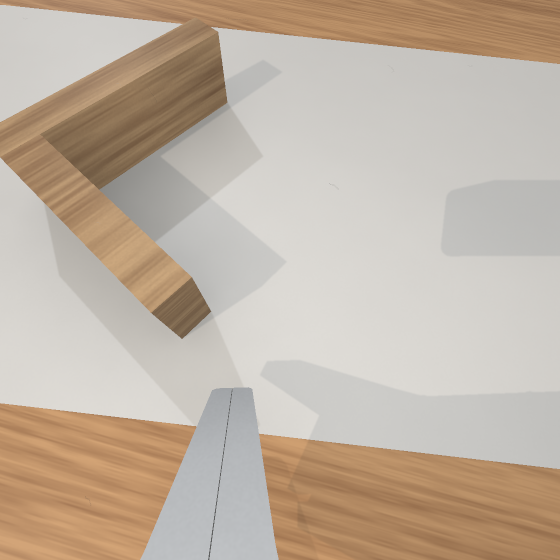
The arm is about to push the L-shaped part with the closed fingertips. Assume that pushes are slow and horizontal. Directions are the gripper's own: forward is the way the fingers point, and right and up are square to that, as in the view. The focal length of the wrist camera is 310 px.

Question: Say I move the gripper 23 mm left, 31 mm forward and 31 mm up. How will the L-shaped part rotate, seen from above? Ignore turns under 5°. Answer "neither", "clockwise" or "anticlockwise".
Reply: neither
